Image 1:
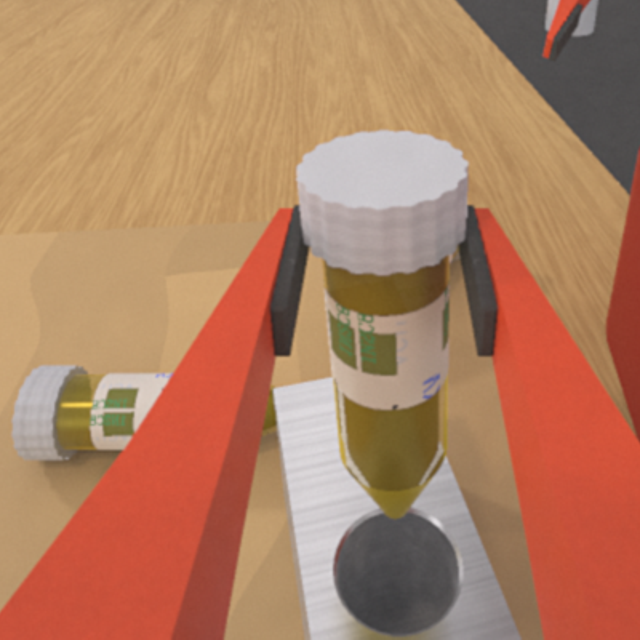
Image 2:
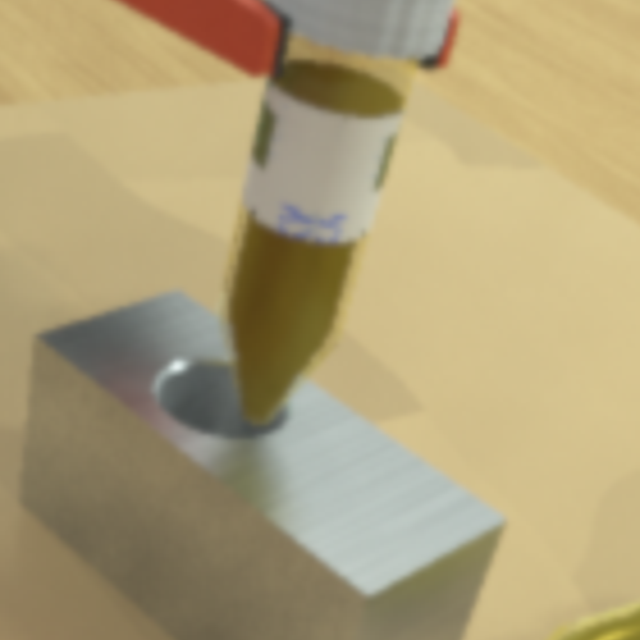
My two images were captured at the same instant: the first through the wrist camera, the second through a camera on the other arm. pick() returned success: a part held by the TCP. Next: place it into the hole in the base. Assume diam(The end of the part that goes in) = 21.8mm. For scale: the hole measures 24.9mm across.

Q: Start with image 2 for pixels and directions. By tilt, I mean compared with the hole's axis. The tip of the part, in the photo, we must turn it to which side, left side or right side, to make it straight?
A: right
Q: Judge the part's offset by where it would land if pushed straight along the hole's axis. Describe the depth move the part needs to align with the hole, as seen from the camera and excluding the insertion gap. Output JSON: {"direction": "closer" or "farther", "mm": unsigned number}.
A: {"direction": "farther", "mm": 8.6}
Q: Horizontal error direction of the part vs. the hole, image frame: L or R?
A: R
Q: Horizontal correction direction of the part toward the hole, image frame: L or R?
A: L
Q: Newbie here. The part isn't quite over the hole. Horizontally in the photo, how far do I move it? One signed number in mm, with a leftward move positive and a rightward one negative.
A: +6.5 mm
